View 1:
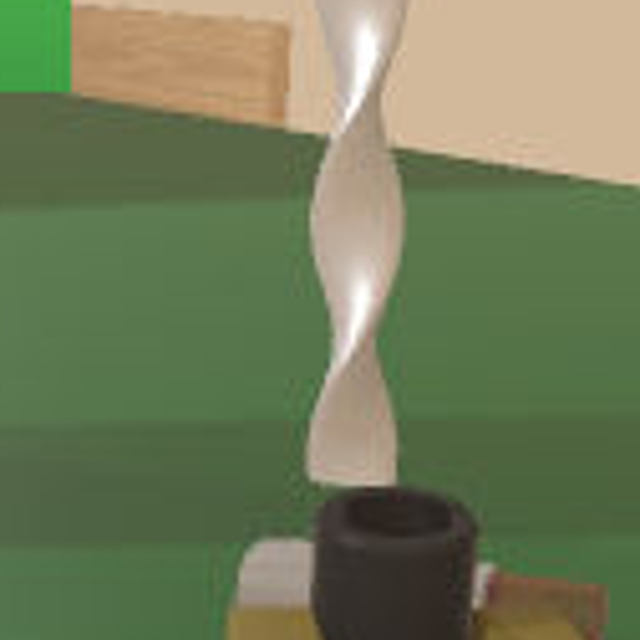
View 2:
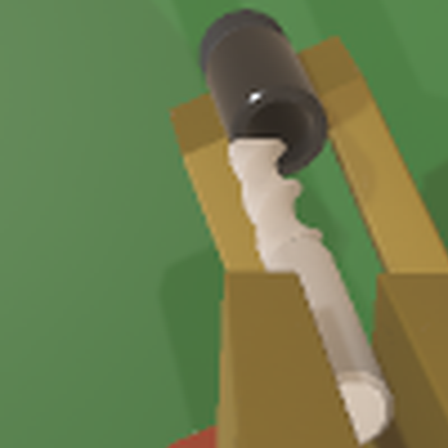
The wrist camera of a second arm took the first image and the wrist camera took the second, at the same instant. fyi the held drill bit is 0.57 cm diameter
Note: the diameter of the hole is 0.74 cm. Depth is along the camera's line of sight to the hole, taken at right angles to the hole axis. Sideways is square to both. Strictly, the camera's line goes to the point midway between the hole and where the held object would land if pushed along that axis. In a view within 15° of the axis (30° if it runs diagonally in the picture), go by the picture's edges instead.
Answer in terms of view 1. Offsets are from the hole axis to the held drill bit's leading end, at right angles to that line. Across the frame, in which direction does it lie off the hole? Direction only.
left

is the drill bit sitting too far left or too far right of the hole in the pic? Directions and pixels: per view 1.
too far left

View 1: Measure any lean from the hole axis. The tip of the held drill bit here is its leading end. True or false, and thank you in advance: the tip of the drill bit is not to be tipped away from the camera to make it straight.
False

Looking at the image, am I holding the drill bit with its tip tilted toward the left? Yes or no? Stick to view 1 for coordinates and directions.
No

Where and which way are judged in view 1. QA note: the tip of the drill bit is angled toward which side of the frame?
Right

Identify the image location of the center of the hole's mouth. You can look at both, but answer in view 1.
(397, 515)

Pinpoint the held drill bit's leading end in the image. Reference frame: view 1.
(351, 481)

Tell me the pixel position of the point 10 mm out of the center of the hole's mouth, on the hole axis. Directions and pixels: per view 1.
(407, 363)

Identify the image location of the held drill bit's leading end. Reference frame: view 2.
(255, 149)

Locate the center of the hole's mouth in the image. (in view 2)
(280, 133)

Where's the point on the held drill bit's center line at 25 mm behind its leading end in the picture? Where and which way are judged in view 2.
(283, 224)

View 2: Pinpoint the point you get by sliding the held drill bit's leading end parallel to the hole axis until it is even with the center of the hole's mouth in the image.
(252, 141)

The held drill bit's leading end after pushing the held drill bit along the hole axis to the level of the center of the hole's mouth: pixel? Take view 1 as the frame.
(349, 512)

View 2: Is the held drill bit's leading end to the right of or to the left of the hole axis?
Left

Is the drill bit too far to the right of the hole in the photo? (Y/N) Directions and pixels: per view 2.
N

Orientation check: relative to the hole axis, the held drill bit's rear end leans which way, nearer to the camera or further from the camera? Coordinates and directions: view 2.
Nearer

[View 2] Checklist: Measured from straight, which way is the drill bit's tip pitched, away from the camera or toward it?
The tip is pitched 9.8° away from the camera.
